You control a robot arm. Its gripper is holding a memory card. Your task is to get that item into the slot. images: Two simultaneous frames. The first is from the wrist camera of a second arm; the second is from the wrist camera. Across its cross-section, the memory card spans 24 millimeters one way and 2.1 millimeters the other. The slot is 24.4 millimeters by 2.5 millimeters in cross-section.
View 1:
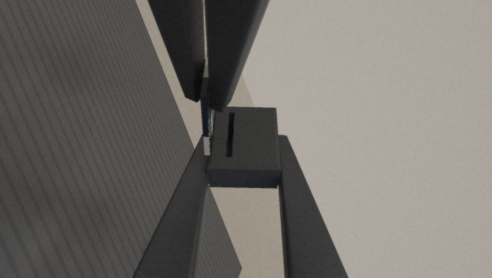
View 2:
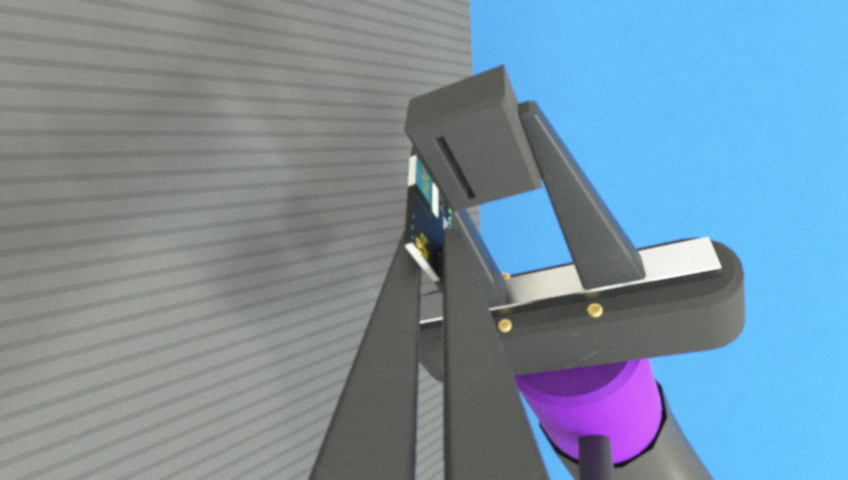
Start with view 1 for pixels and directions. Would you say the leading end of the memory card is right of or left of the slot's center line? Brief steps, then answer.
Leading end at [209, 131], slot at [230, 133]
Gap along the axis ≈ 2.1 mm
Pushed straight in, it lands at [210, 134]
Its miss has a component of 19.9 px left
Scale that way ≈ 2.4 px/mm
Offset = 19.9 / 2.4 = 8.3 mm
So: left
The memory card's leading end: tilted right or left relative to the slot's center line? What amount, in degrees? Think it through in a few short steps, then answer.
Leading end at [209, 131]
30 mm back along its center line: [207, 74]
If it were straight, that would be at [202, 72]
The difference has a component of 5.0 px right
At about 3.07 px/mm, that's 5.0 / 3.07 = 1.6 mm
Its tail end leans asin(1.6 / 30) = 3° that way, so its leading end points left
So: left, 3°
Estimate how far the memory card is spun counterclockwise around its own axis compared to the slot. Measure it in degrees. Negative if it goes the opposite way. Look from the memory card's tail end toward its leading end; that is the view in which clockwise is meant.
0
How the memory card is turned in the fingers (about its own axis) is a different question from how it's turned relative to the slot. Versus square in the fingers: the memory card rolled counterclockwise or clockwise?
counterclockwise
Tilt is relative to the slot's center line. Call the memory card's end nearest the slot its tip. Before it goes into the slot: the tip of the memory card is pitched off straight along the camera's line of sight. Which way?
Away from the lens
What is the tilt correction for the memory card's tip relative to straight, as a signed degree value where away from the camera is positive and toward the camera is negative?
-2°
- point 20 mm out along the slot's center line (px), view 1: [228, 97]
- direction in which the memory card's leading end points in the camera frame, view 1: [-0.08, 0.60, 0.79]
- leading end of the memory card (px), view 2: [431, 185]
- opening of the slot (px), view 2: [456, 170]
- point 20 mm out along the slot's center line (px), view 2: [453, 220]
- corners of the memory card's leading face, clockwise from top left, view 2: [409, 157], [416, 154], [450, 210], [444, 212]
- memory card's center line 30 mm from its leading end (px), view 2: [430, 266]
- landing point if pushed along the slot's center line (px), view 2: [431, 180]
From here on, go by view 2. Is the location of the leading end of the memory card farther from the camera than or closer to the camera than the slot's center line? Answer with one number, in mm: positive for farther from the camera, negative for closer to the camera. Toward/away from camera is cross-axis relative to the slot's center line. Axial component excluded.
4.8
